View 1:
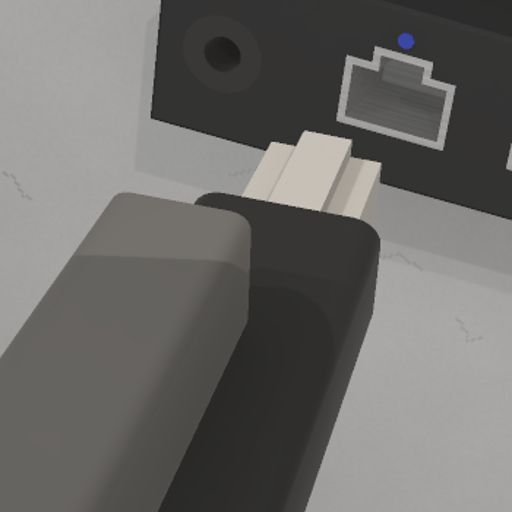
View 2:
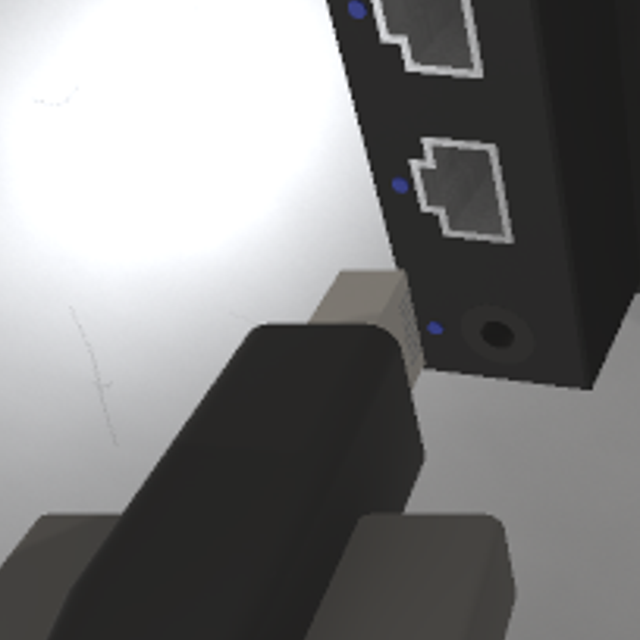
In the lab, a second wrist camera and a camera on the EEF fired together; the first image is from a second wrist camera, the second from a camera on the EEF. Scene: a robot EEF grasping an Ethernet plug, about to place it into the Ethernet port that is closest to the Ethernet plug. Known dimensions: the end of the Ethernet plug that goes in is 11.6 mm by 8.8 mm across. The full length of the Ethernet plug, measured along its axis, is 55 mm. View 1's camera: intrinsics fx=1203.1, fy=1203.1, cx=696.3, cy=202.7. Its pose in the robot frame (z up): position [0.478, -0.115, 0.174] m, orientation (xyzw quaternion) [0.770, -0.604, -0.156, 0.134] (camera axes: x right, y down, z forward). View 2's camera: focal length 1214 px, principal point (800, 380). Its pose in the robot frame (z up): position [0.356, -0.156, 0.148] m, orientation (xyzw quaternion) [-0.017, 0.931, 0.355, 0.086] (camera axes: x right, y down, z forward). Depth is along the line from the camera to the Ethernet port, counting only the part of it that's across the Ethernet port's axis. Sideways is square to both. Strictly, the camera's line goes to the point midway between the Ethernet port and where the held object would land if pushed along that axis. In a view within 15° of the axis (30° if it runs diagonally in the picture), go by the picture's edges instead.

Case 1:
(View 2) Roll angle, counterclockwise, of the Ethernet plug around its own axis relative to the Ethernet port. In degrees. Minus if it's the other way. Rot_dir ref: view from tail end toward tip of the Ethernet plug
1
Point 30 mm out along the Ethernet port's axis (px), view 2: (359, 350)

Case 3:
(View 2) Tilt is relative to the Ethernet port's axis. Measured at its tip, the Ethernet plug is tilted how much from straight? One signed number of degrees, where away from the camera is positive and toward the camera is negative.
+12°
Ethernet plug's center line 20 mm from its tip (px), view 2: (323, 430)
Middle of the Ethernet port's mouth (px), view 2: (468, 191)
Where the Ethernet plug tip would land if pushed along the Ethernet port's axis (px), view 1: (394, 104)
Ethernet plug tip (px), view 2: (384, 316)
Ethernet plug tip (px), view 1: (325, 176)
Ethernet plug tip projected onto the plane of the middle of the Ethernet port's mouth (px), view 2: (470, 192)

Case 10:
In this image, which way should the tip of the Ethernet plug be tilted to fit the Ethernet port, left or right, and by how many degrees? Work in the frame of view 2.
Right, 4 degrees

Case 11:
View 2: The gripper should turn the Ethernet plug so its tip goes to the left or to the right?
So the tip goes to the right.
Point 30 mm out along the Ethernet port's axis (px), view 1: (307, 195)
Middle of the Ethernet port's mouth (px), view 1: (395, 103)
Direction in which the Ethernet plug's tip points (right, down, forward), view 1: [0.00, -0.57, 0.82]
